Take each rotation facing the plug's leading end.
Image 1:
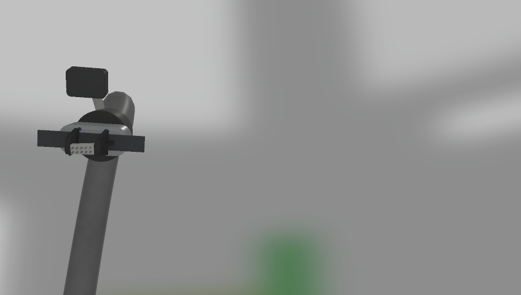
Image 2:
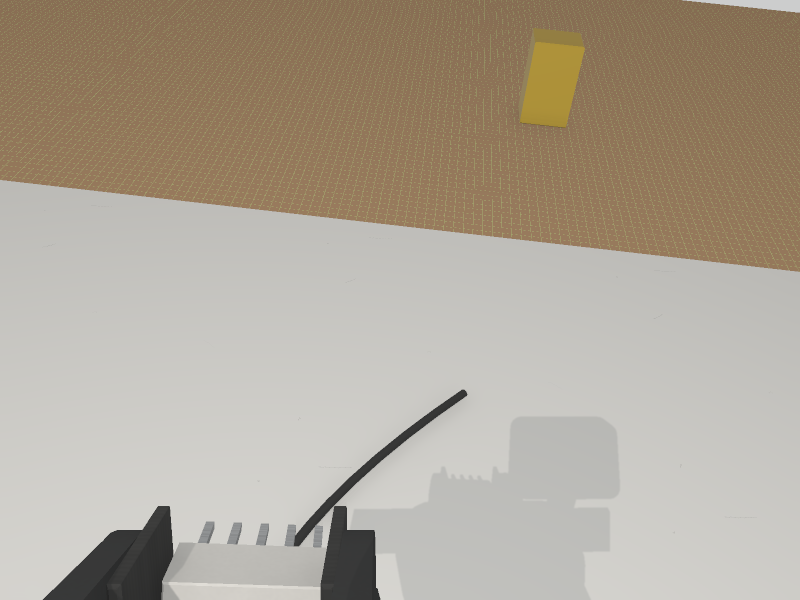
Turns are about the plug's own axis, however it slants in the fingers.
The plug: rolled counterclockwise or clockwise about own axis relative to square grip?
Counterclockwise
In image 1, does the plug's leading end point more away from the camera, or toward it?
Toward
